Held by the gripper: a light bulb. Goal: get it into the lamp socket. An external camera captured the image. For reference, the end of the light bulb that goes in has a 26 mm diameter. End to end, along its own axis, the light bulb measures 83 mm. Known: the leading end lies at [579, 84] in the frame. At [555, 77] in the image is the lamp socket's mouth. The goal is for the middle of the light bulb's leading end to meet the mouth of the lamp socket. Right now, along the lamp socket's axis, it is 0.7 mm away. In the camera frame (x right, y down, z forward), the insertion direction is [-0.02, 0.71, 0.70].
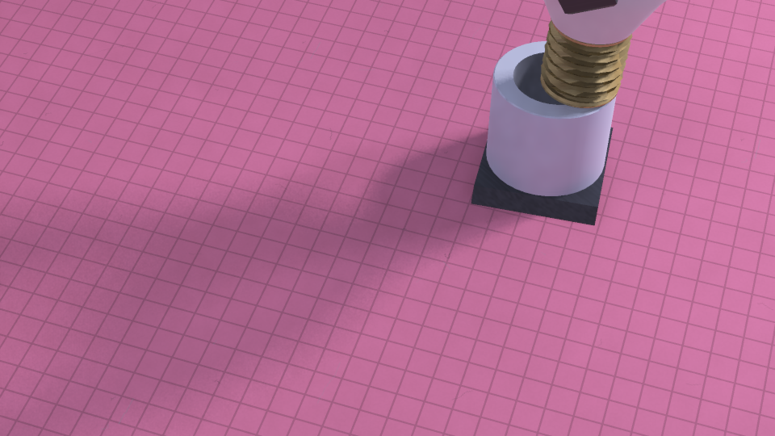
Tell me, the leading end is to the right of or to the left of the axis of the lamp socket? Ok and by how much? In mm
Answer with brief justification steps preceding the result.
Leading end at [579, 84], lamp socket at [555, 77]
Gap along the axis ≈ 0.7 mm
Pushed straight in, it lands at [578, 85]
Its miss has a component of 24.3 px right
Scale that way ≈ 3.15 px/mm
Offset = 24.3 / 3.15 = 7.7 mm
=> 7.7 mm right
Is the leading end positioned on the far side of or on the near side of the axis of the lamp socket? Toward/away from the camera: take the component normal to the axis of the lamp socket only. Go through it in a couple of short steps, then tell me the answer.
Leading end at [579, 84], lamp socket at [555, 77]
Gap along the axis ≈ 0.7 mm
Pushed straight in, it lands at [578, 85]
Its miss has a component of 5.1 px to the near side
Scale that way ≈ 1.94 px/mm
Offset = 5.1 / 1.94 = 2.6 mm
=> near side
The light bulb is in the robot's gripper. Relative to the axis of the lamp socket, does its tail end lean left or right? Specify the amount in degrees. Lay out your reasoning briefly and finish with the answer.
Leading end at [579, 84]
20 mm back along its center line: [589, 33]
If it were straight, that would be at [586, 33]
The difference has a component of 3.0 px right
At about 3.28 px/mm, that's 3.0 / 3.28 = 0.9 mm
Its tail end leans asin(0.9 / 20) = 3° that way, so its leading end points left
=> 3 degrees right
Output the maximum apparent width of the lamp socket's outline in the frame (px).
85
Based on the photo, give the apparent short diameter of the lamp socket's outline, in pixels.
52
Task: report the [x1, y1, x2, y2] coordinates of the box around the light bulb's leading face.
[542, 61, 615, 108]
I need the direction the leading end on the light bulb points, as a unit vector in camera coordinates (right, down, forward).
[-0.06, 0.70, 0.71]
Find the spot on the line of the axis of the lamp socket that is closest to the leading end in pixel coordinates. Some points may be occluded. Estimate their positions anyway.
[555, 76]
